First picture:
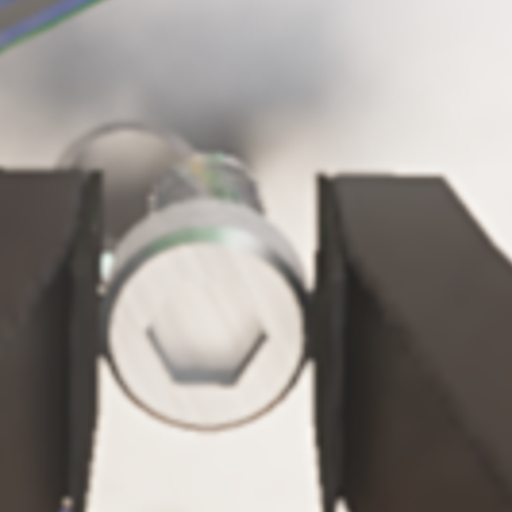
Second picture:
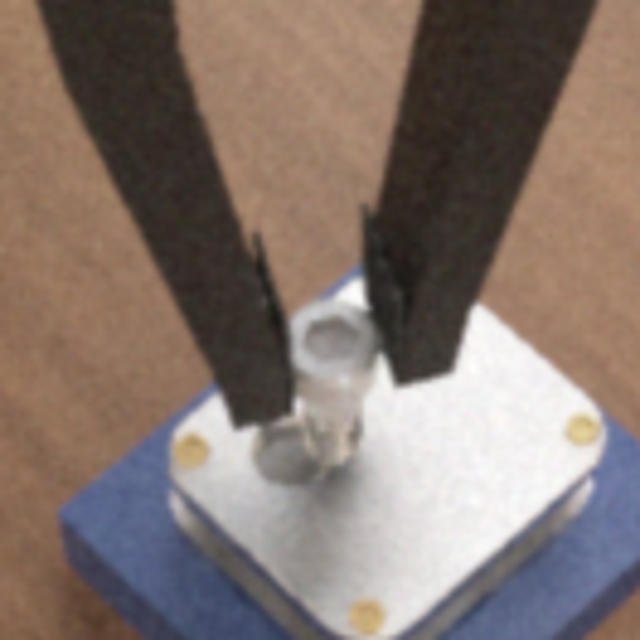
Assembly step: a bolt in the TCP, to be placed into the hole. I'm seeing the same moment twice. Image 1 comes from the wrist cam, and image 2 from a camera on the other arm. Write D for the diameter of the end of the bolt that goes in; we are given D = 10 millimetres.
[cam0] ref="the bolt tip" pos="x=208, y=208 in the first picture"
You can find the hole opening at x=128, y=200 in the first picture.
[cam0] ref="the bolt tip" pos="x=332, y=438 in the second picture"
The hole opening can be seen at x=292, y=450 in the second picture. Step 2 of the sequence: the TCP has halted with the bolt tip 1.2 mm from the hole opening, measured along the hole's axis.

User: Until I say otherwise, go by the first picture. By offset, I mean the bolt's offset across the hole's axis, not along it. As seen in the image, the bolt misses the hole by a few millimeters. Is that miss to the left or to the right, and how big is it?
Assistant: To the right, 7 mm
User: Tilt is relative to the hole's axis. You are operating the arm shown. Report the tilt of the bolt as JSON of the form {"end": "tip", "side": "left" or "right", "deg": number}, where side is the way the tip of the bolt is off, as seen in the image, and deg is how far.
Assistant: {"end": "tip", "side": "right", "deg": 2}
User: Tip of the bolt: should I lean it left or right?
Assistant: Left.
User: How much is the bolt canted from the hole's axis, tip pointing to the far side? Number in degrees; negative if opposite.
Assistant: +1
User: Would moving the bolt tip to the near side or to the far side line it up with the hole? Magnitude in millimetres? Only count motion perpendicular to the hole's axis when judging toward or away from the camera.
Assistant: Near side, 1 mm
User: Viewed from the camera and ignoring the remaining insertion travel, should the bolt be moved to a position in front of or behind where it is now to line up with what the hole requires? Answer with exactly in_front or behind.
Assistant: in_front
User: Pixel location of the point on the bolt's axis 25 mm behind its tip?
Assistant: x=207, y=311
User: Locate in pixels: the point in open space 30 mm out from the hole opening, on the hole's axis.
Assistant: x=129, y=333
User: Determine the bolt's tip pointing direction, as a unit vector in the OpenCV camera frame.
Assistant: [0.00, -0.16, 0.99]
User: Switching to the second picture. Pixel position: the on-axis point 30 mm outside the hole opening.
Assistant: x=295, y=353
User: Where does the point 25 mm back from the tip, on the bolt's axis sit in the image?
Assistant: x=330, y=356
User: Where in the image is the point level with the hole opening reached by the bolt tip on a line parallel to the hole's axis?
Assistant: x=332, y=442
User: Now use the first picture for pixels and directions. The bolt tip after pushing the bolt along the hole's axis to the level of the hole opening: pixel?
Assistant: x=207, y=203
